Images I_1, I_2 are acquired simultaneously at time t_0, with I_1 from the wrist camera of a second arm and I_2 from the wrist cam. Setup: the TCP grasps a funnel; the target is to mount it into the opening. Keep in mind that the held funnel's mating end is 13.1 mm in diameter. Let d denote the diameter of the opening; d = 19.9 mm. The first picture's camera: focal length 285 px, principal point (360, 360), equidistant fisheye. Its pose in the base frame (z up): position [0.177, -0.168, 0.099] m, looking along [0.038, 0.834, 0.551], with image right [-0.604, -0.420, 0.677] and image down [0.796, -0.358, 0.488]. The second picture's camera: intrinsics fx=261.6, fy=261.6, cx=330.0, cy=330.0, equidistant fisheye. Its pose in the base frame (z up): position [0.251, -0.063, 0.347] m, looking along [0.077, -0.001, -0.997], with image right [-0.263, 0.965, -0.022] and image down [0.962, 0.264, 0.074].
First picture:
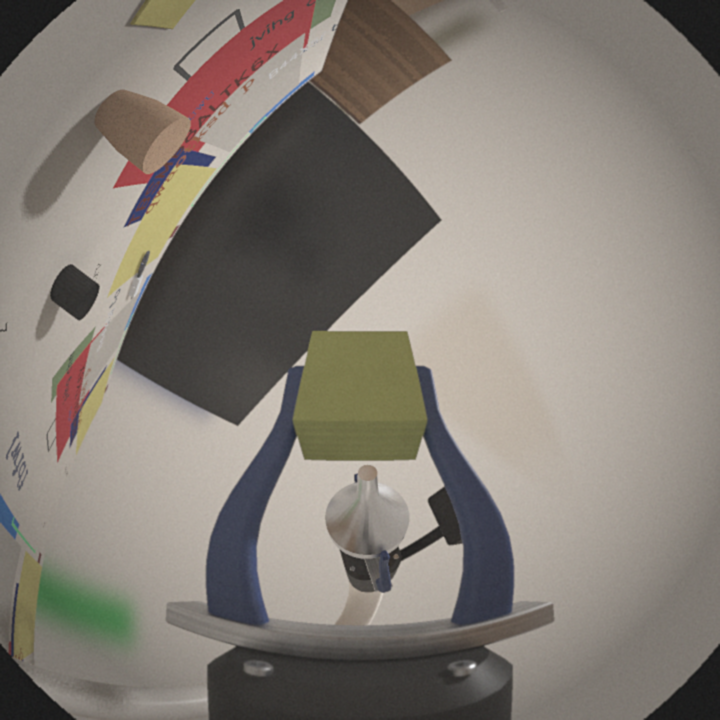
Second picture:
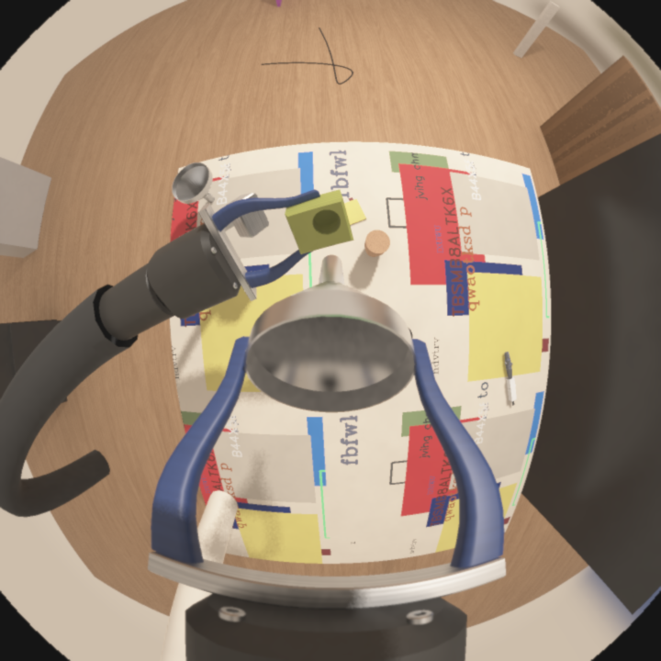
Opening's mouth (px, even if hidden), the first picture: (368, 403)
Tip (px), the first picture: (367, 472)
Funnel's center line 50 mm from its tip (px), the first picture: (367, 510)
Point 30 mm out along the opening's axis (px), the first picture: (366, 446)
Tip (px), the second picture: (331, 263)
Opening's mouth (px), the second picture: (326, 222)
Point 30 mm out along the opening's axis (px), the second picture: (328, 241)
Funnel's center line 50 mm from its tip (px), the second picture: (330, 334)
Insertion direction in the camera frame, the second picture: [-0.06, -0.73, 0.68]
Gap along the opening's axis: 56.2 mm
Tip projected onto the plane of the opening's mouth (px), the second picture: (326, 221)
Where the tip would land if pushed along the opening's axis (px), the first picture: (370, 402)
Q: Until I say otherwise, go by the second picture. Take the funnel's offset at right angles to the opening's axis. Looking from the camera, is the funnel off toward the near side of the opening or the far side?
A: Near side
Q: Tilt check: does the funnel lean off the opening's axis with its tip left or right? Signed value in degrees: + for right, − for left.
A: 4.1
